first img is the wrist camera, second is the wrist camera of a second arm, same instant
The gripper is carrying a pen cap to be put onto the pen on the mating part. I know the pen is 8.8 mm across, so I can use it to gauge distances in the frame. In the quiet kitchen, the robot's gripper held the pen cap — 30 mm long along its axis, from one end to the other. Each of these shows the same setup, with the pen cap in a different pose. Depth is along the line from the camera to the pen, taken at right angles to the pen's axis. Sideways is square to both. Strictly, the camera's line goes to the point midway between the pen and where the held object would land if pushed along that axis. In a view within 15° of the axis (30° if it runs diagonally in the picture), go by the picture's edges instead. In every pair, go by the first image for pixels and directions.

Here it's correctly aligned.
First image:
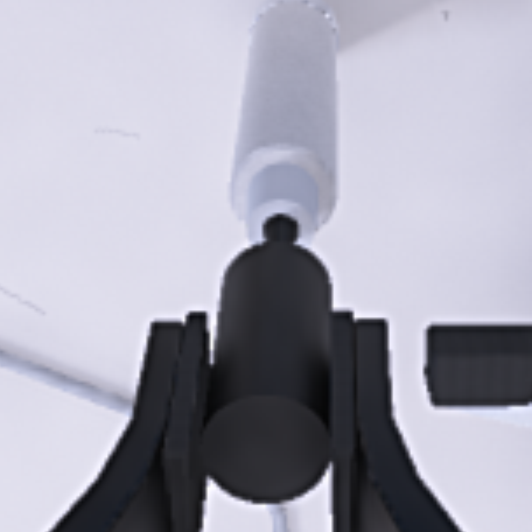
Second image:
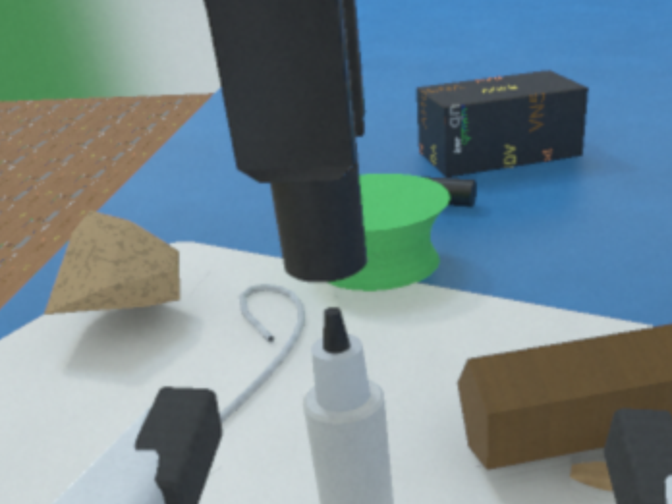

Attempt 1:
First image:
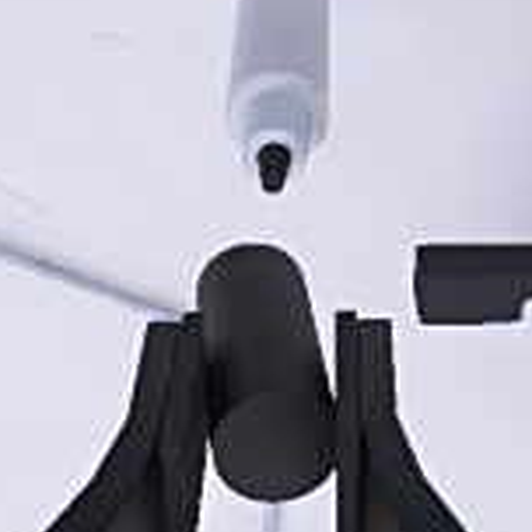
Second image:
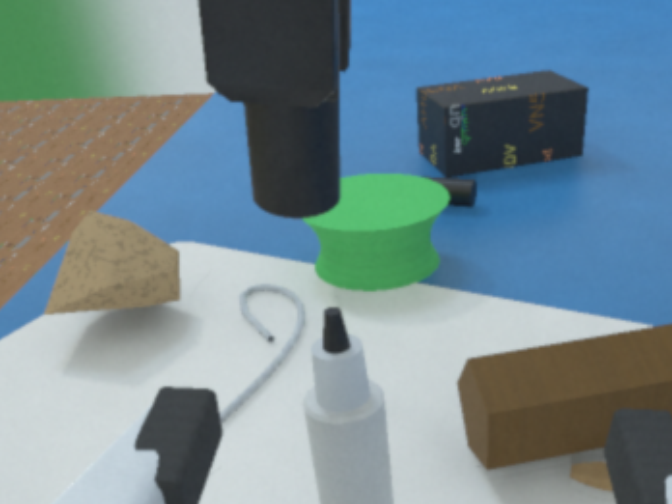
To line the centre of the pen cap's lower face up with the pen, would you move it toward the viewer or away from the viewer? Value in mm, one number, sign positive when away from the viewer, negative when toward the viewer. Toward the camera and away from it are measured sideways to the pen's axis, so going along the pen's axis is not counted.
-3.3
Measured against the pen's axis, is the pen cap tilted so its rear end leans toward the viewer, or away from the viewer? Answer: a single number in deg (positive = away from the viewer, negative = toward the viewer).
-7.1
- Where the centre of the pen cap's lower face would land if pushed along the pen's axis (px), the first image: x=257, y=207

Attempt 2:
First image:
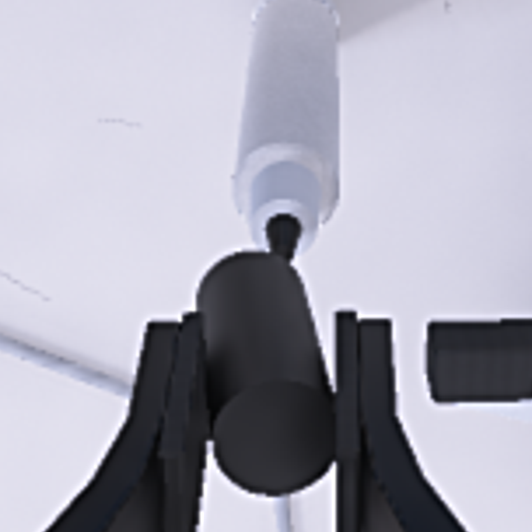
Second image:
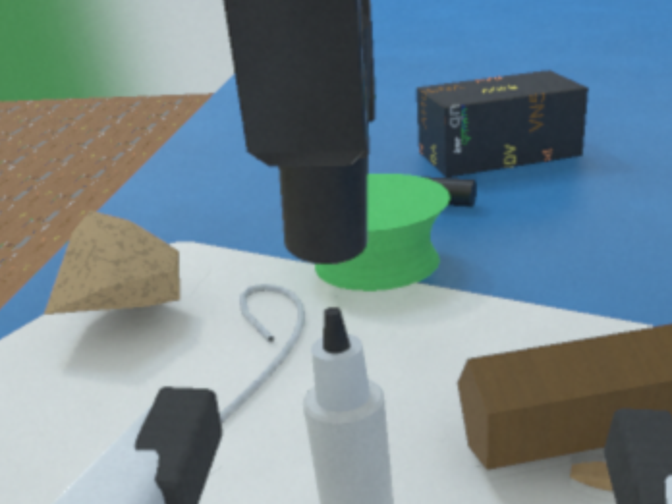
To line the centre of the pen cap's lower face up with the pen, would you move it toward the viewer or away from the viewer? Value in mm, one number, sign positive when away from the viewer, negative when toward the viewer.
-0.4
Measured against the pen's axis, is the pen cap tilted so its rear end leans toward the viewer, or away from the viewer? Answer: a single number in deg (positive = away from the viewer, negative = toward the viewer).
-6.7
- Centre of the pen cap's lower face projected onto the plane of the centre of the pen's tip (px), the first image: x=254, y=256

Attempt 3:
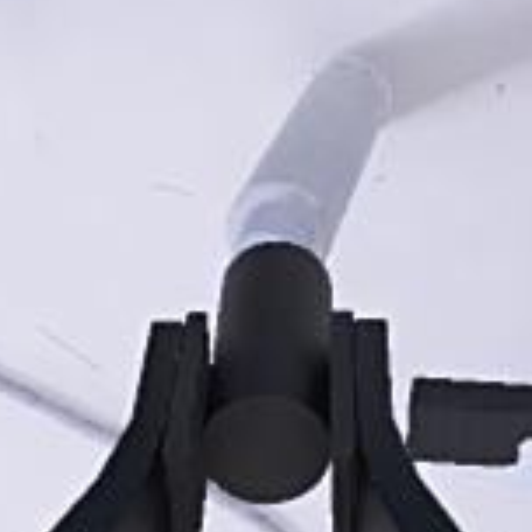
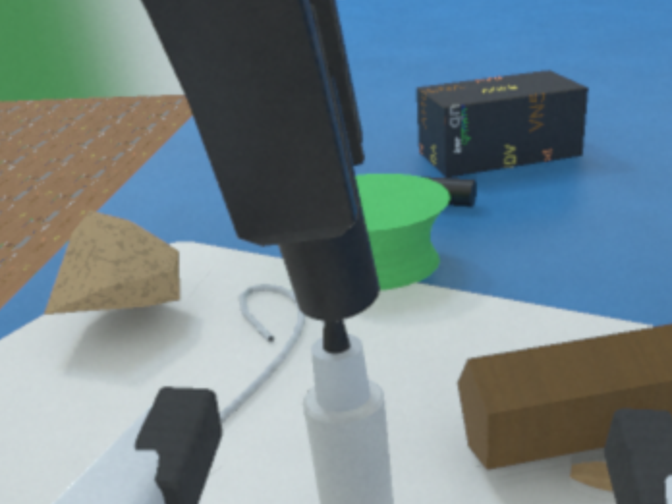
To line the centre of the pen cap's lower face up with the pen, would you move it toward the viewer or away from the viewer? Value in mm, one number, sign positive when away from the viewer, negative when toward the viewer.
+3.2
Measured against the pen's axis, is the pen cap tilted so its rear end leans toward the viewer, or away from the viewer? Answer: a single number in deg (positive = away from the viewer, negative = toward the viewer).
+1.4
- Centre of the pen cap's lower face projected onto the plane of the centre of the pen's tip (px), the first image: x=284, y=272
